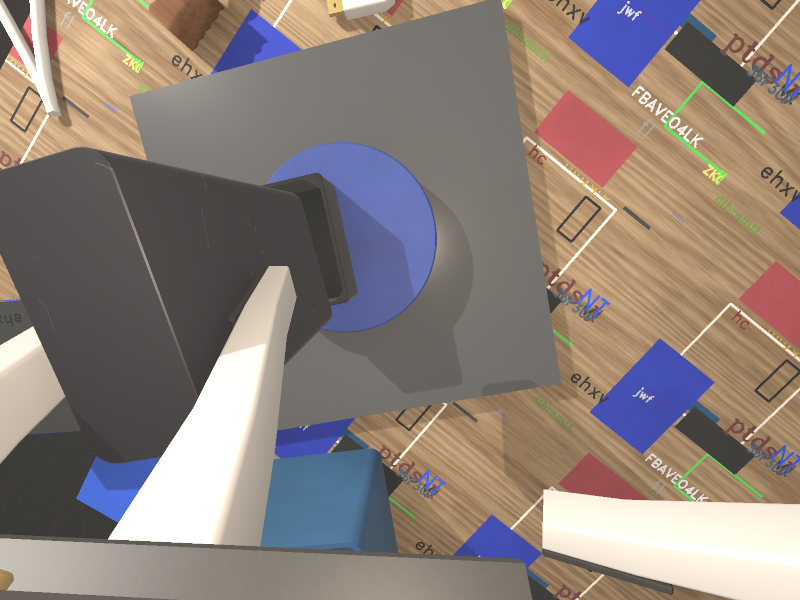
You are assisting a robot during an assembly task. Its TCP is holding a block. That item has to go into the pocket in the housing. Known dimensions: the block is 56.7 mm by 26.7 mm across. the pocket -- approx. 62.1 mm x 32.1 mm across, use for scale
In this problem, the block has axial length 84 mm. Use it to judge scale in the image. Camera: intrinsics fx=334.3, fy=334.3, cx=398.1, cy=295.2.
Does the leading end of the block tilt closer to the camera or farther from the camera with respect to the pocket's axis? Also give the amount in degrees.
1.1° closer

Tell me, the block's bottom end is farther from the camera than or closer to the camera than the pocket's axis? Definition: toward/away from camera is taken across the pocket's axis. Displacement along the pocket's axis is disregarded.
Closer

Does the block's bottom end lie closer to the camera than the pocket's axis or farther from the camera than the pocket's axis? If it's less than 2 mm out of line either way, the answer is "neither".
Closer

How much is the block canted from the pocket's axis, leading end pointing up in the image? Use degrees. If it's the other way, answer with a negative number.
5.2

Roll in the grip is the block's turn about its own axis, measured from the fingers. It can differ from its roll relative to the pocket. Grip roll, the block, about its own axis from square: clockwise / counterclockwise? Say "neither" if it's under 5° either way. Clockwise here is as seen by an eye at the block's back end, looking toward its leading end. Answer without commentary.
Counterclockwise

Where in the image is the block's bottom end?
(287, 264)

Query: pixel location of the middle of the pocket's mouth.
(301, 245)

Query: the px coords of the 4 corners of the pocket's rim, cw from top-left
(256, 190), (317, 176), (345, 299), (285, 310)

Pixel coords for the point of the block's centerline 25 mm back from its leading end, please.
(259, 273)

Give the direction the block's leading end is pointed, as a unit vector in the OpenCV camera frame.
[0.08, -0.21, 0.97]

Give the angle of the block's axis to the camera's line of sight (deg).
24.0

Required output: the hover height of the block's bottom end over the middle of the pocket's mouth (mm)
28

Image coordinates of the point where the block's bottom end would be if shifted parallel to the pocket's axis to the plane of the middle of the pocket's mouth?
(309, 263)

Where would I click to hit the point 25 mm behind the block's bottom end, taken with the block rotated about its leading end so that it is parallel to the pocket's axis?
(260, 267)
